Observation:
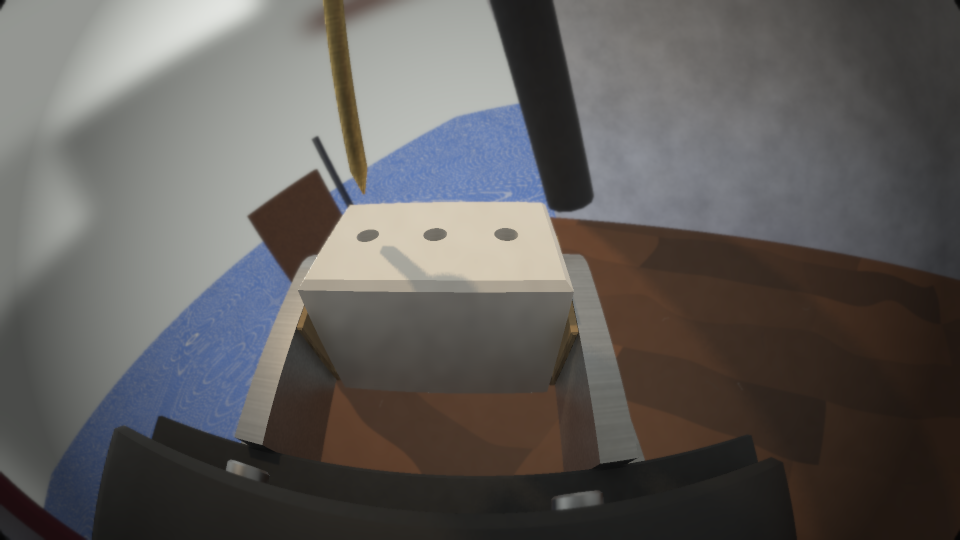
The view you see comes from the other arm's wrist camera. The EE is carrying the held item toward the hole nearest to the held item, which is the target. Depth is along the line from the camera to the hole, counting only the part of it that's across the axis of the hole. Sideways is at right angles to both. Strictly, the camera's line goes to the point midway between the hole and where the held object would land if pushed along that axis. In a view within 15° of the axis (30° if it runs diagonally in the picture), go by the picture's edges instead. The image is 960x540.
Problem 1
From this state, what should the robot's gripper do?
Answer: Shift the held item 0.8 mm left and 1.3 mm farther from the camera. Then guide it straight in.
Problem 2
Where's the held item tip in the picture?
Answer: (364, 193)
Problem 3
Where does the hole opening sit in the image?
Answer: (367, 235)
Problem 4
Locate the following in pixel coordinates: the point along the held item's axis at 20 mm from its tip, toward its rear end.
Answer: (342, 78)
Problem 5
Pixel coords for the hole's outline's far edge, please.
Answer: (366, 229)
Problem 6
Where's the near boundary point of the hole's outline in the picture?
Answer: (368, 241)
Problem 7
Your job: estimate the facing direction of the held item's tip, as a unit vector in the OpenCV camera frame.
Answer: [0.04, 0.79, 0.61]
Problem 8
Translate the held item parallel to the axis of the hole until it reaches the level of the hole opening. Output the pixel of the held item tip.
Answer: (372, 237)
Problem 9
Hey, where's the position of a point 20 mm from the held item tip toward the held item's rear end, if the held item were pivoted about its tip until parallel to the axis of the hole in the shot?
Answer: (347, 77)
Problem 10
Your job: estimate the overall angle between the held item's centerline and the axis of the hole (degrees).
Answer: 2.4
